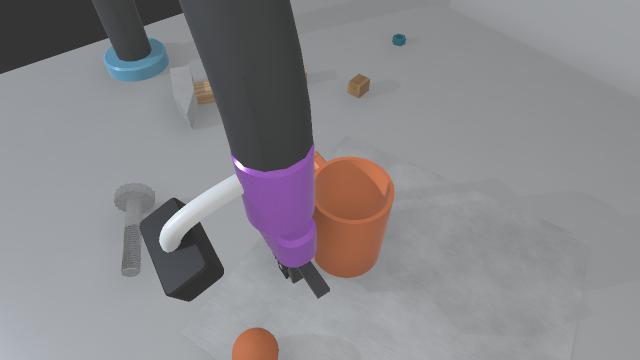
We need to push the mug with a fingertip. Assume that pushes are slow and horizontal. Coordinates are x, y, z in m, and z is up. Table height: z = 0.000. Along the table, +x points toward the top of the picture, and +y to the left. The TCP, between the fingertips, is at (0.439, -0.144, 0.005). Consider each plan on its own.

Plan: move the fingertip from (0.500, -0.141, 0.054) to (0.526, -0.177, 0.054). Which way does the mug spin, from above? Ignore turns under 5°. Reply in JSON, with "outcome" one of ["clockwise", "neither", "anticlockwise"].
{"outcome": "clockwise"}

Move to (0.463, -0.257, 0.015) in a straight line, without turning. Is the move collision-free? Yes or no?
No

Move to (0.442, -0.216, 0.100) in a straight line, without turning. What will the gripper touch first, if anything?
The mug

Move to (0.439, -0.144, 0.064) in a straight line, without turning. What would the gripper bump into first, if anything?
Nothing

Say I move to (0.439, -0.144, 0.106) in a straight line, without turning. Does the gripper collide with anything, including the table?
No.

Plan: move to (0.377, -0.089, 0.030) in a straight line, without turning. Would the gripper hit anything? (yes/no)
no
